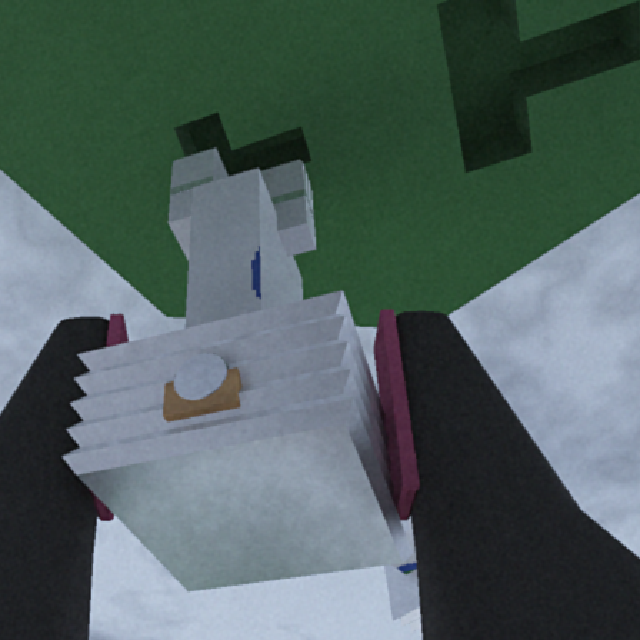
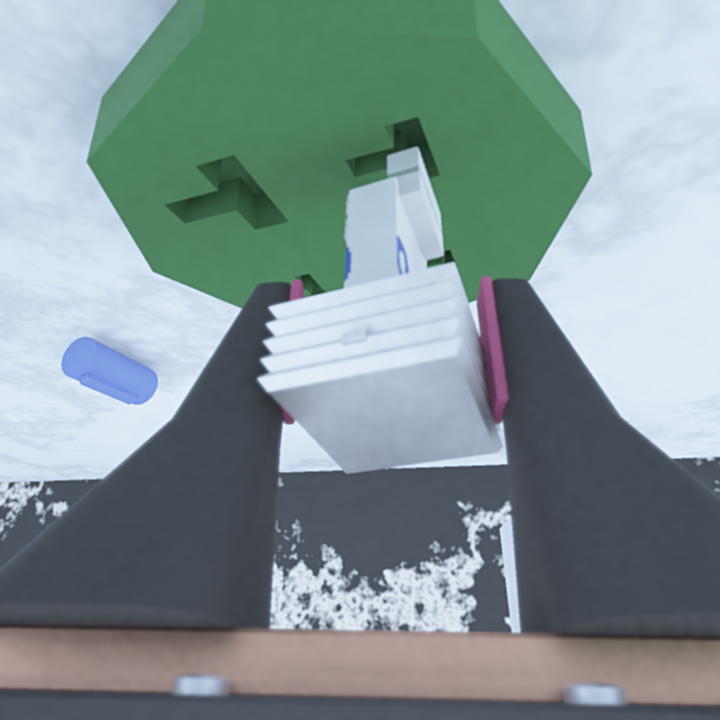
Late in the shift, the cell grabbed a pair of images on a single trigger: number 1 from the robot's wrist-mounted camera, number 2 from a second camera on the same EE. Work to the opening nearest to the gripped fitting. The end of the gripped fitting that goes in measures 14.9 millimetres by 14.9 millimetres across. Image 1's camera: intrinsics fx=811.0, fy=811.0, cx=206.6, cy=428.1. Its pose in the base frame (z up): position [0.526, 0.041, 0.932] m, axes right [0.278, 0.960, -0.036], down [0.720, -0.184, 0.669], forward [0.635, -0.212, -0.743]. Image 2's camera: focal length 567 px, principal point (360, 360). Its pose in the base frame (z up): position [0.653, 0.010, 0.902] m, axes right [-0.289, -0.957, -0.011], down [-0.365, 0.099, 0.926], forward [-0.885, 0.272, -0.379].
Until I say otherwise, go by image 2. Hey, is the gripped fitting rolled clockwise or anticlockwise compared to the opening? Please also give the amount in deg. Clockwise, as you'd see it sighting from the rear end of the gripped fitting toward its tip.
0°

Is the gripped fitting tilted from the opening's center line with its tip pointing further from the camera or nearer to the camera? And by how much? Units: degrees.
further, 13°

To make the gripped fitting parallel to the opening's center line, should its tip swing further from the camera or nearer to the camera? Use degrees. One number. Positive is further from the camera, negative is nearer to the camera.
-13
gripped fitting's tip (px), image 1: (249, 188)
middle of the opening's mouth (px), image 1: (249, 163)
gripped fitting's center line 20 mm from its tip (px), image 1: (251, 302)
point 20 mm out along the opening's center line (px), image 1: (250, 236)
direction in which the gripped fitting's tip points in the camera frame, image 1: [0.02, -0.82, 0.58]
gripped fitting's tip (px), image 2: (389, 191)
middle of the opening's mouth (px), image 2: (389, 158)
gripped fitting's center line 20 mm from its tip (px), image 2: (390, 271)
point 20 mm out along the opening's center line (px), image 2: (390, 250)
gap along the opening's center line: 7.4 mm
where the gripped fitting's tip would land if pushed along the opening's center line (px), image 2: (389, 158)
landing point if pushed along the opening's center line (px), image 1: (249, 163)
